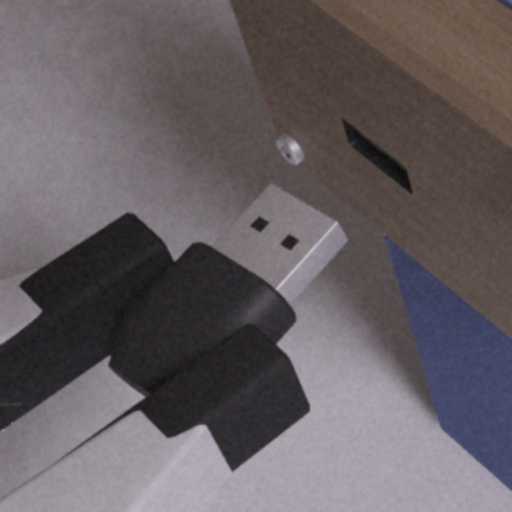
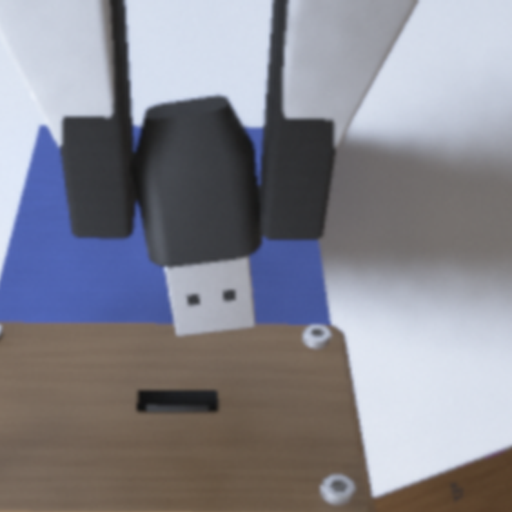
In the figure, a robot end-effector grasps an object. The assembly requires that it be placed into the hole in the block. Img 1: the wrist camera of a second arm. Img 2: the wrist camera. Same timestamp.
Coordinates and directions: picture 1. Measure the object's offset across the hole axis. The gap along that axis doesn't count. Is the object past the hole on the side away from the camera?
Yes
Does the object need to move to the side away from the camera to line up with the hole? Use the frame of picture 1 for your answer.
No
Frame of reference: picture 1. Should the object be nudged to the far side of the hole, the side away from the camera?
No
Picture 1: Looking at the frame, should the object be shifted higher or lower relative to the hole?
Higher
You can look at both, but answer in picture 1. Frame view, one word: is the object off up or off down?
down
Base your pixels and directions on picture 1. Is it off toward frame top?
No
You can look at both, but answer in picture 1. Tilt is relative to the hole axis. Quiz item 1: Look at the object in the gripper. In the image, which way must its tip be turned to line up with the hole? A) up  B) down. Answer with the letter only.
B
